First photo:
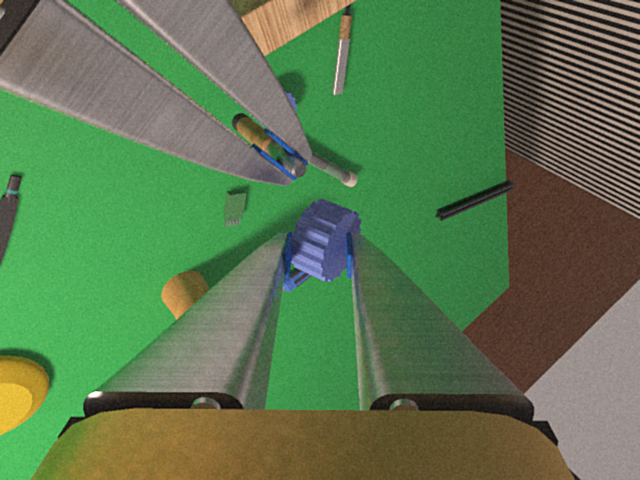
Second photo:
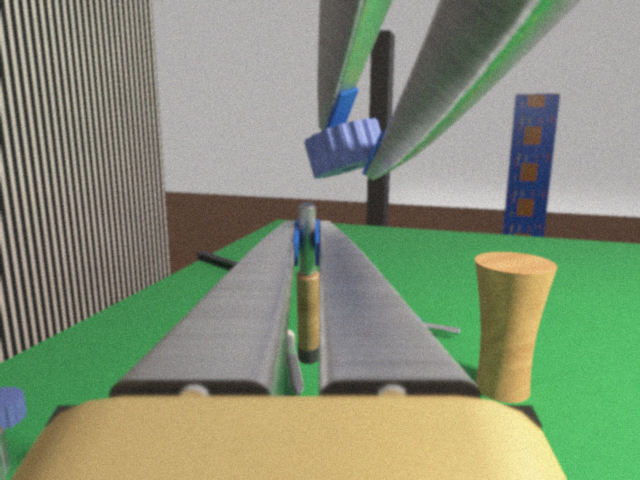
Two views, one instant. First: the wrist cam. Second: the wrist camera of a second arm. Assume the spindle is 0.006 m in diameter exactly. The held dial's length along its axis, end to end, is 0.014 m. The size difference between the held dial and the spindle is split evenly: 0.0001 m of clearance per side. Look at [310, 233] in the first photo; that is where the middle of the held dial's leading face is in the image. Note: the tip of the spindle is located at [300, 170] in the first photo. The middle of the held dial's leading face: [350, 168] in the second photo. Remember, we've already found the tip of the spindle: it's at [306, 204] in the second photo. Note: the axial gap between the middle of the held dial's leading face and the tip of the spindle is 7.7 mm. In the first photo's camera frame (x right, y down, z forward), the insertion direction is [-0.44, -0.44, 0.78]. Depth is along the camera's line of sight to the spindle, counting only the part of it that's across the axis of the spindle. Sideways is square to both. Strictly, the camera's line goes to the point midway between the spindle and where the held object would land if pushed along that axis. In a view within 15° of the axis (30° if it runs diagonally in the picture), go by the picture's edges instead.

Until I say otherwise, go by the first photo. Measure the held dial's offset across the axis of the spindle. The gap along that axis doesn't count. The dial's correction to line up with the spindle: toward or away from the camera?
Toward
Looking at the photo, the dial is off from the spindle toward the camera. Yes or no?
No
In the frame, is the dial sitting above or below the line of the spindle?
Below
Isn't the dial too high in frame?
No
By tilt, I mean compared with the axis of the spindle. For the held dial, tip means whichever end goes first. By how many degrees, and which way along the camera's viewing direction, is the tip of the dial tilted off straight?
25° toward the camera
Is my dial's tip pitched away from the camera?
No.
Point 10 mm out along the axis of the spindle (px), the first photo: [311, 180]
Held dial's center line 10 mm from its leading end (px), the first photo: [332, 243]
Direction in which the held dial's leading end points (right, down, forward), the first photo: [-0.83, -0.36, 0.43]
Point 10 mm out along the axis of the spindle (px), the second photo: [306, 177]
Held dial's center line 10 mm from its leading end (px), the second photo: [343, 142]
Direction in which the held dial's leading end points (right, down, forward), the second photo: [0.27, 0.96, 0.02]
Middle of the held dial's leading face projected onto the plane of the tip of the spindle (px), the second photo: [350, 187]
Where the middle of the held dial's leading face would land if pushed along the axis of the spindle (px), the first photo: [302, 225]
